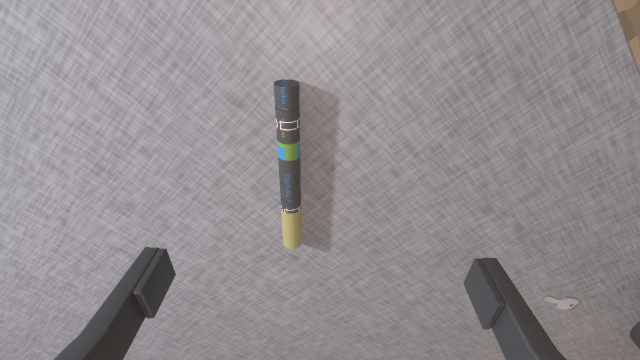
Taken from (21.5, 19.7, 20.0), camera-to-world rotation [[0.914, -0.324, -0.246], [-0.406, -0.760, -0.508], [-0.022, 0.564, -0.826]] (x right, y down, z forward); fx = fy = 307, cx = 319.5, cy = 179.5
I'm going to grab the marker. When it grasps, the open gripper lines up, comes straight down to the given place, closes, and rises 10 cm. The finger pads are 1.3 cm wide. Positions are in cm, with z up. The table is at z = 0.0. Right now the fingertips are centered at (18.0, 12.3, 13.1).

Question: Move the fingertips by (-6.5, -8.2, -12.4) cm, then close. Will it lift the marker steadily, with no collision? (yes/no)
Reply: yes

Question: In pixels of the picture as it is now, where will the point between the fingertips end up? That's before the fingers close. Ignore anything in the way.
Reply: (291, 229)

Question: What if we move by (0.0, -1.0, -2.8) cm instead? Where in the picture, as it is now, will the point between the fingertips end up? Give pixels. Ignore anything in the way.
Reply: (330, 229)

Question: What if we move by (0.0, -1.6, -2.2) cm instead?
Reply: (336, 247)
